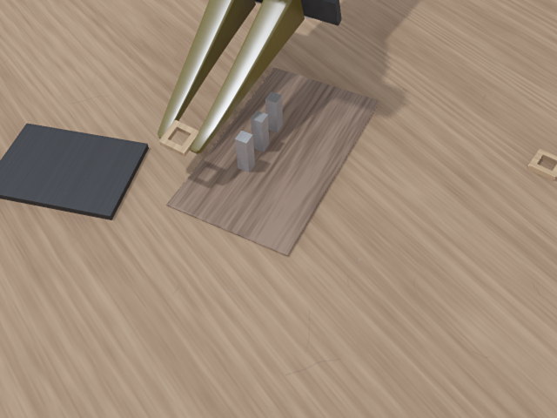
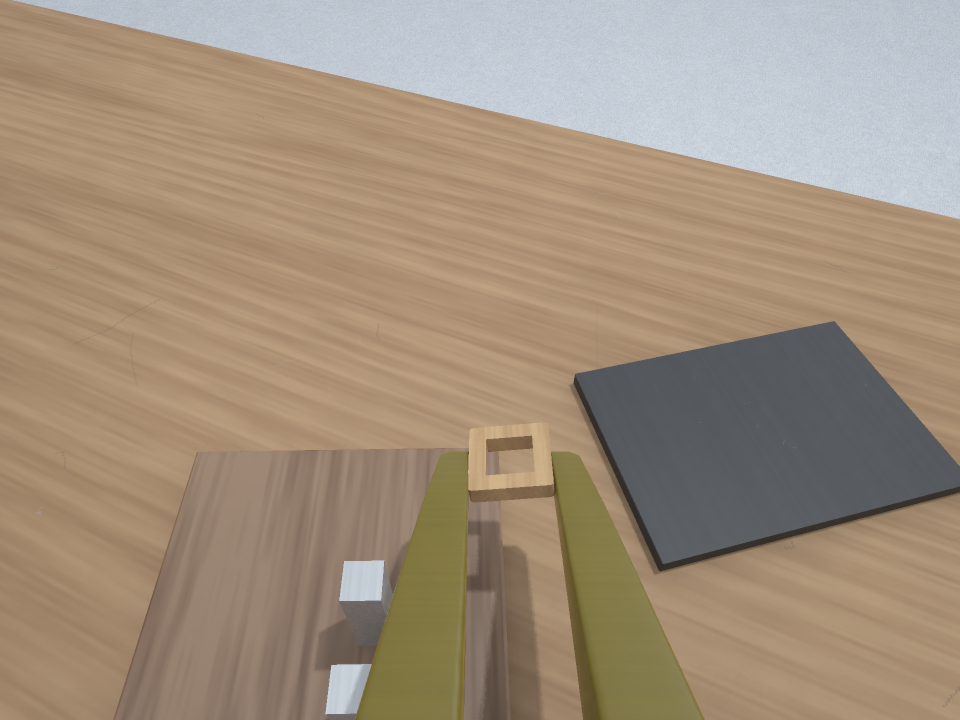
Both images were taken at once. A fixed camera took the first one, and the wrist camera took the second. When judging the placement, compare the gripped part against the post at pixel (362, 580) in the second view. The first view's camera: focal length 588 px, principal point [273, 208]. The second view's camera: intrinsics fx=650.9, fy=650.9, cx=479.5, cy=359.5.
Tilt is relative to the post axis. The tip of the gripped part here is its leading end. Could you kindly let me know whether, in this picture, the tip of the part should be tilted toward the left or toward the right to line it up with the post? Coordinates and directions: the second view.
The tip should be tilted toward the left.

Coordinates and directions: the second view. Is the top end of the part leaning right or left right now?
Left

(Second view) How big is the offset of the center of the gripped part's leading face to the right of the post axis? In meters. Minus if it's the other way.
+0.034

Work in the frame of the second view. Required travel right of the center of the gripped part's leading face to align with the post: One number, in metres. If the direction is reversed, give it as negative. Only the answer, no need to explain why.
-0.034

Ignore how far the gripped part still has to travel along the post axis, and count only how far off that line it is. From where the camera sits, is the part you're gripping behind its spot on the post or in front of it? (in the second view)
Behind

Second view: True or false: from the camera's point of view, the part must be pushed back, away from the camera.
False

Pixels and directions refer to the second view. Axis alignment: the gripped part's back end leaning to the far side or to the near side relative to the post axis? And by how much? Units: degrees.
far side, 9.7°
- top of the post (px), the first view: [243, 136]
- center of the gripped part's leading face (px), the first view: [180, 140]
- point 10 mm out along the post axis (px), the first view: [242, 125]
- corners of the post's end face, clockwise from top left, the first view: [241, 130], [252, 134], [246, 143], [234, 139]
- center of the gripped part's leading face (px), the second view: [511, 467]
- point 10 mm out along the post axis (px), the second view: [355, 559]
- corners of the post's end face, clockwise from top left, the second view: [344, 561], [384, 560], [381, 600], [339, 601]
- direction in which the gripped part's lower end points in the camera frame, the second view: [0.13, 0.76, 0.64]
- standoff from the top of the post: 0.004 m
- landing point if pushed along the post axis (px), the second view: [510, 477]
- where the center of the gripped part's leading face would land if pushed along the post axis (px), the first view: [181, 145]

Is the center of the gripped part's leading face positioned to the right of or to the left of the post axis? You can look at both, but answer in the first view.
left

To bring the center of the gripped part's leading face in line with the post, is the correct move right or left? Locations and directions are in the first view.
right
